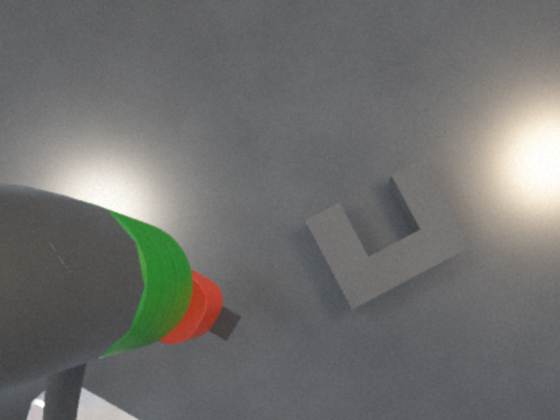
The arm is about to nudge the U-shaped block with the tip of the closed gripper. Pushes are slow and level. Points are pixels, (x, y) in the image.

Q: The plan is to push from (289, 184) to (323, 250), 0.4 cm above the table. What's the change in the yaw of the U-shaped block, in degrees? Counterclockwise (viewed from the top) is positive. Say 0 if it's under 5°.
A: 19
